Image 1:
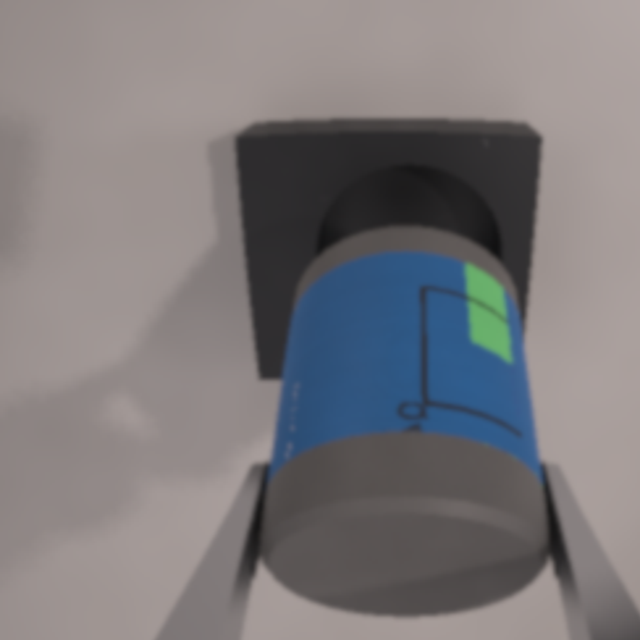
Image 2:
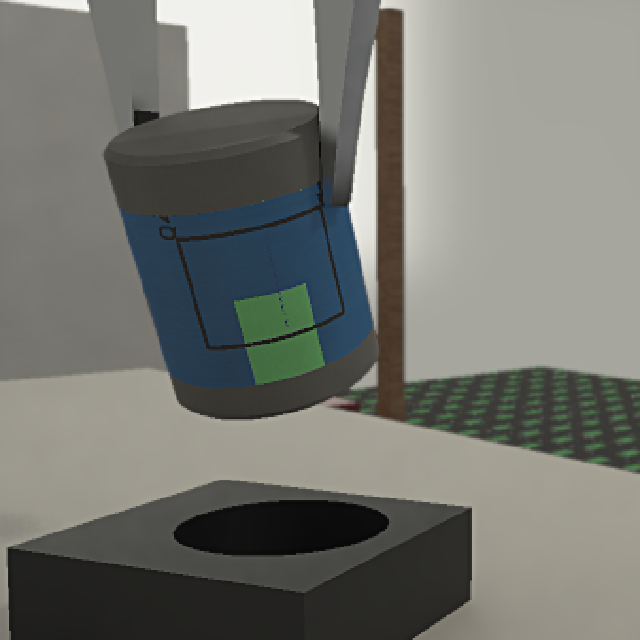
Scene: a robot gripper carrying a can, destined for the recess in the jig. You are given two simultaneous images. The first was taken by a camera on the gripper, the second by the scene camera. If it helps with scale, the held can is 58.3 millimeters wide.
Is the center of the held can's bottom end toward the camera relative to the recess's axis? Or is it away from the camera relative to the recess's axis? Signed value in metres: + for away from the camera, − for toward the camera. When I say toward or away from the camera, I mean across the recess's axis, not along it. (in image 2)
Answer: 0.0015
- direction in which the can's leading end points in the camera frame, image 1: [0.00, -0.81, 0.58]
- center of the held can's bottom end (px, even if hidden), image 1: (406, 309)
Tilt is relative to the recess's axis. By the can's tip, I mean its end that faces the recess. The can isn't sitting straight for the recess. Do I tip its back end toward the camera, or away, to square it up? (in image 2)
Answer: Away
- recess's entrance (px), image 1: (409, 255)
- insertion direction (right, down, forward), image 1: [-0.01, -0.56, 0.83]
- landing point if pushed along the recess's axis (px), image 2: (282, 524)
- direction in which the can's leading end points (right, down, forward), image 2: [0.11, 0.90, 0.42]
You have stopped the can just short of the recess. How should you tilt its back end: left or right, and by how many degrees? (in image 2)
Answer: Right, 12°
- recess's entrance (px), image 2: (283, 525)
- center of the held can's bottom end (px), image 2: (280, 374)
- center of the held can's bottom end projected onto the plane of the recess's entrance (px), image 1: (406, 252)
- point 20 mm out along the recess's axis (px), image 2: (282, 458)
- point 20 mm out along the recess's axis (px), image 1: (409, 278)
